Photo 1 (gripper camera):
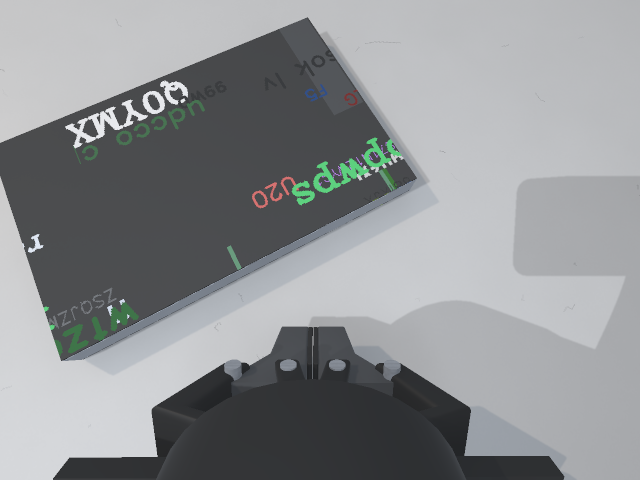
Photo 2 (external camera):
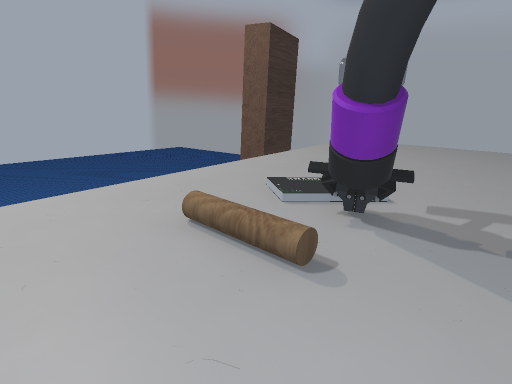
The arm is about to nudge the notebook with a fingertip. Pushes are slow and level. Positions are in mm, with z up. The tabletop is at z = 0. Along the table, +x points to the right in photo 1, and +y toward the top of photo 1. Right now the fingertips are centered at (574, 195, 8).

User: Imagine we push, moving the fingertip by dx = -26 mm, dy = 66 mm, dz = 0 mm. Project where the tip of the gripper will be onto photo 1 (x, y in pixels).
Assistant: (249, 185)

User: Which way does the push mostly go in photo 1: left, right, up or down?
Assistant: up

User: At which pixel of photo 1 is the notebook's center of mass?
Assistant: (207, 169)

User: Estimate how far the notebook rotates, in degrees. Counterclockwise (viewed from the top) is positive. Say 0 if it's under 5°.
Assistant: 7
